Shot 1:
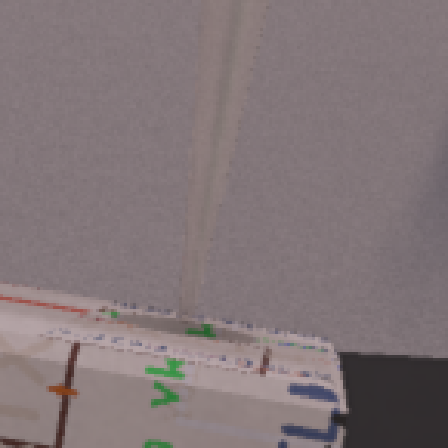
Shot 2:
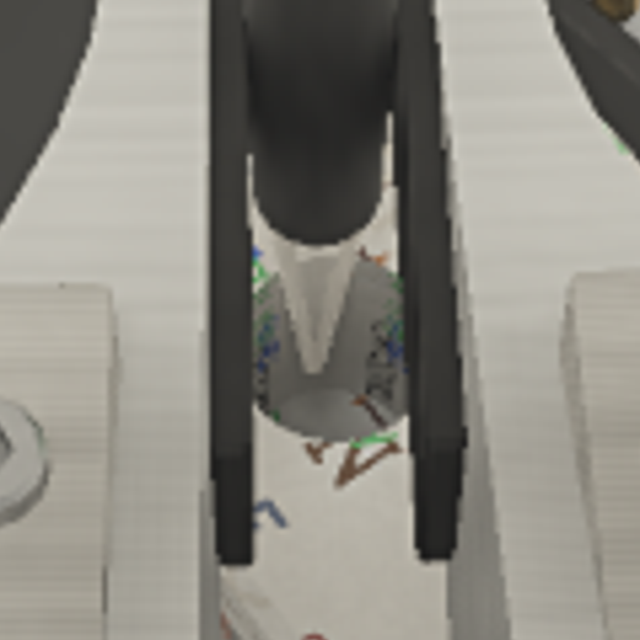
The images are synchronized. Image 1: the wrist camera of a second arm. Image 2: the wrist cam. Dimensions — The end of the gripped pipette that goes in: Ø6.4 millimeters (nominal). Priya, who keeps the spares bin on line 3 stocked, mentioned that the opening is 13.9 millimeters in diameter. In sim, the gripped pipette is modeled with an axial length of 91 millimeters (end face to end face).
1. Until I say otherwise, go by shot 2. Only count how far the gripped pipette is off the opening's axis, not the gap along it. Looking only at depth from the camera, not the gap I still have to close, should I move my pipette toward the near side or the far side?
Toward the far side.
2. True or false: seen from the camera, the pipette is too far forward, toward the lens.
True
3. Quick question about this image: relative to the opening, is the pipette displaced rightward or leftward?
It's displaced leftward.
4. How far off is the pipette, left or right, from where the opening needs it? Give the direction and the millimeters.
1.5 mm left
